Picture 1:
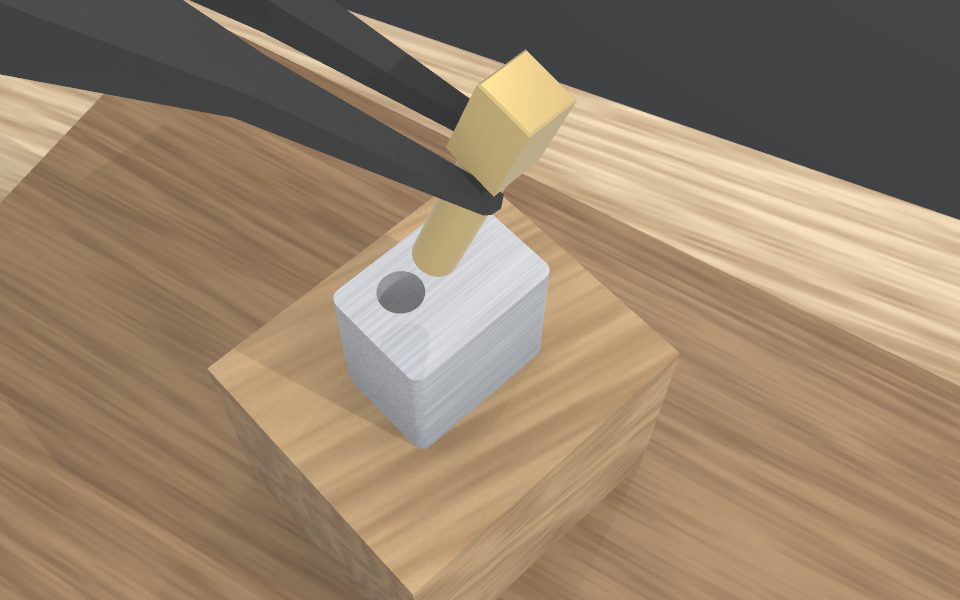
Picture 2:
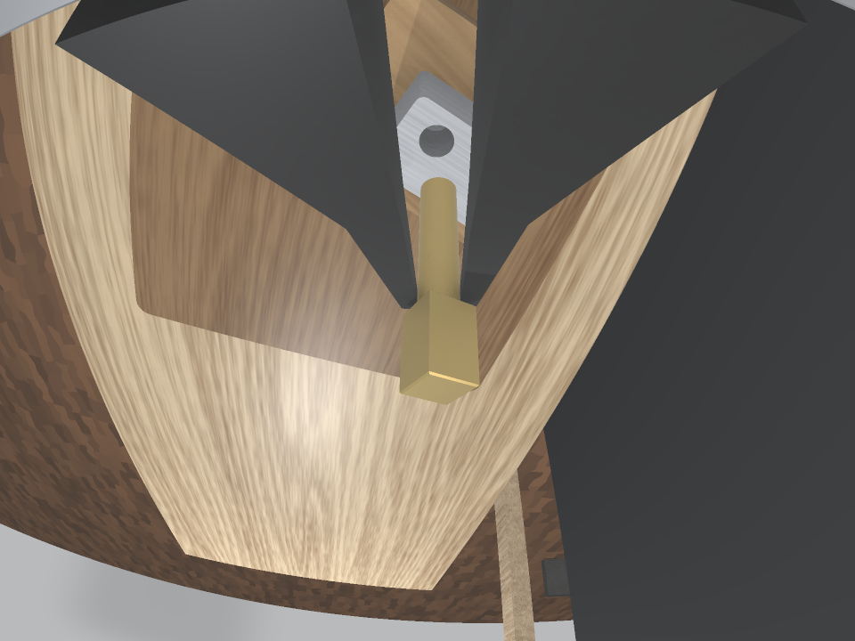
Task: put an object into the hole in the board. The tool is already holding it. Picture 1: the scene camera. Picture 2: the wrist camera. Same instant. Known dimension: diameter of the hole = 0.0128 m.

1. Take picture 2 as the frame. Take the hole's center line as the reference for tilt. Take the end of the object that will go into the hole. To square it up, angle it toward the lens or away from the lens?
Away from the lens
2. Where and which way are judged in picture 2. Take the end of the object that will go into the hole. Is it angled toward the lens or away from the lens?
Toward the lens
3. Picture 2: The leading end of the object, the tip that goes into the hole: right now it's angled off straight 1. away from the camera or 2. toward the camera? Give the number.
2
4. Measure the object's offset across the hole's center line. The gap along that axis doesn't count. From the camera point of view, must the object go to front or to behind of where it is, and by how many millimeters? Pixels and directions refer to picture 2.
To front, 10 mm
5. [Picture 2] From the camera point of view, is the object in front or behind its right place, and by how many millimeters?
Behind, 10 mm
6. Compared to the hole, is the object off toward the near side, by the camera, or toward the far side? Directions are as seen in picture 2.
Toward the far side, 10 mm.
